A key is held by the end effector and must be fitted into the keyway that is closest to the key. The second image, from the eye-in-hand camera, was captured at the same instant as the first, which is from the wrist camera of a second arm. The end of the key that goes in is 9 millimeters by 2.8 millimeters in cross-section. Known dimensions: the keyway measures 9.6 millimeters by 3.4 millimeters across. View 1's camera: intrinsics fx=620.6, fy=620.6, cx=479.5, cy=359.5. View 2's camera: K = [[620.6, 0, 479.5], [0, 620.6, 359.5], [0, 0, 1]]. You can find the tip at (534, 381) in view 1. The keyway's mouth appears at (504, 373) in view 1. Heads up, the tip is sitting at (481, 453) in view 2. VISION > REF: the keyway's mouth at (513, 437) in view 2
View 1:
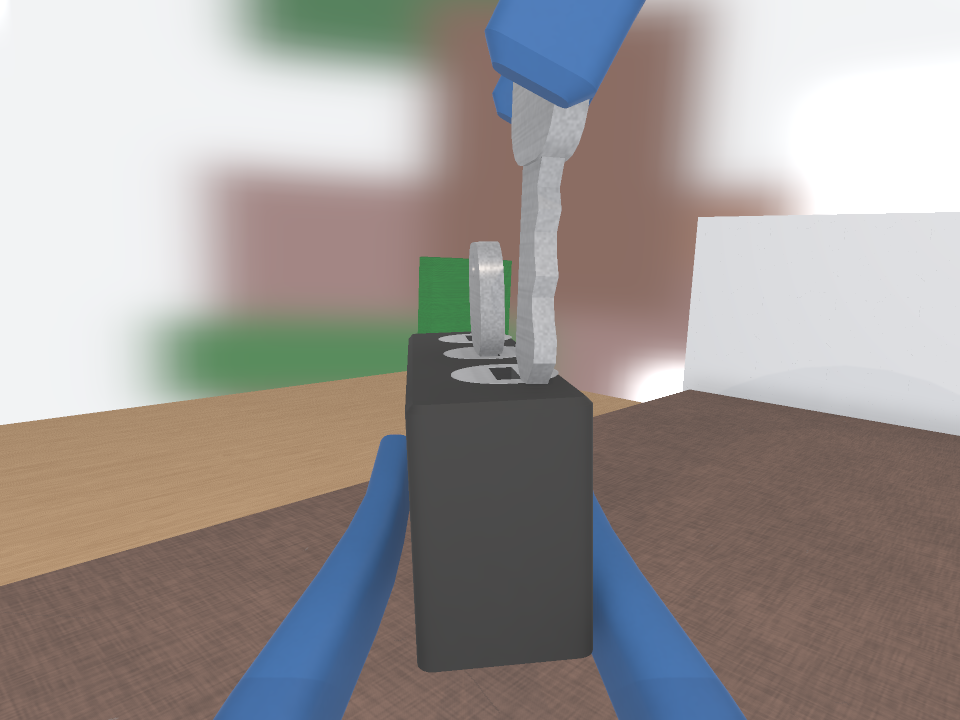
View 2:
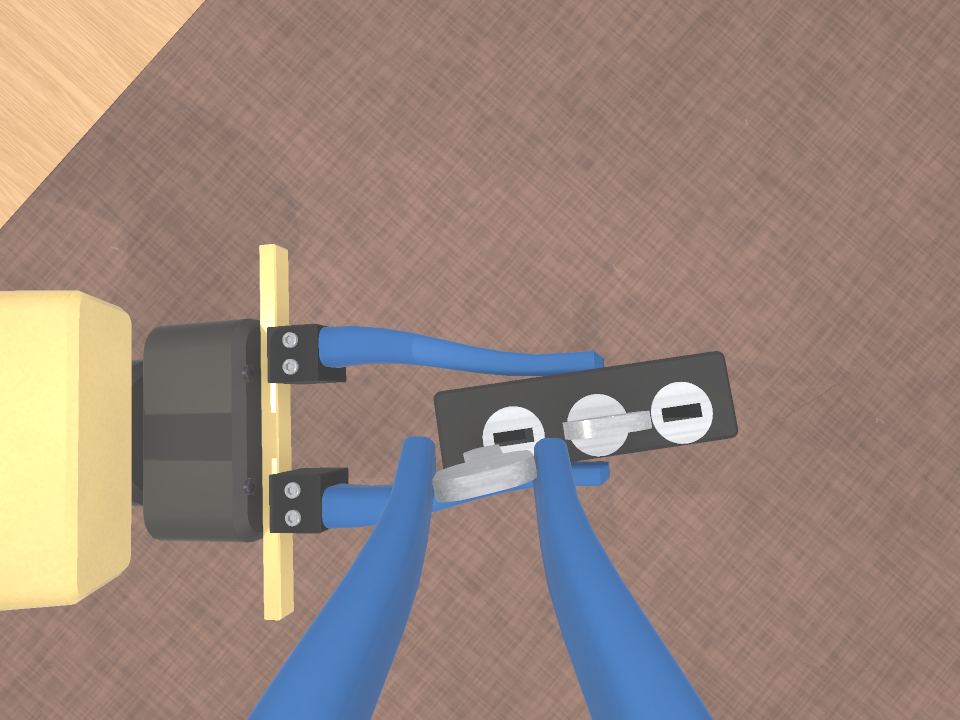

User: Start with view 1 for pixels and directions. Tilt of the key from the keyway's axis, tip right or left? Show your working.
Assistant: Tip at (534, 381)
30 mm back along its center line: (545, 134)
If it were straight, that would be at (530, 134)
The difference has a component of 15.0 px right
At about 8.43 px/mm, that's 15.0 / 8.43 = 1.8 mm
Its back end leans asin(1.8 / 30) = 3° that way, so its tip points left
Final answer: left
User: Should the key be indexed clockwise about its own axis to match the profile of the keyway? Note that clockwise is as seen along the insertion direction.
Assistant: yes
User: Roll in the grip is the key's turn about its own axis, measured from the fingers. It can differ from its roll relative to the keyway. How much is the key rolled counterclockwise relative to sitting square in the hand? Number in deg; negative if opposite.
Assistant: 14
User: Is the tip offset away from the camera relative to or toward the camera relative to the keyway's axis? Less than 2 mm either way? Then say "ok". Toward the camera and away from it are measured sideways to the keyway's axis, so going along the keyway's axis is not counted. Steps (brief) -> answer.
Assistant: Tip at (534, 381), keyway at (504, 373)
Gap along the axis ≈ 0.2 mm
Pushed straight in, it lands at (534, 383)
Its miss has a component of 11.0 px toward the camera
Scale that way ≈ 1.42 px/mm
Offset = 11.0 / 1.42 = 7.7 mm
Final answer: toward
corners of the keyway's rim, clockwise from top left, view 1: (488, 368), (511, 367), (522, 379), (496, 380)
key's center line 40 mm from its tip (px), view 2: (484, 478)
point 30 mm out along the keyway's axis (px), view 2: (522, 441)
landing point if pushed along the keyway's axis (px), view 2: (481, 453)
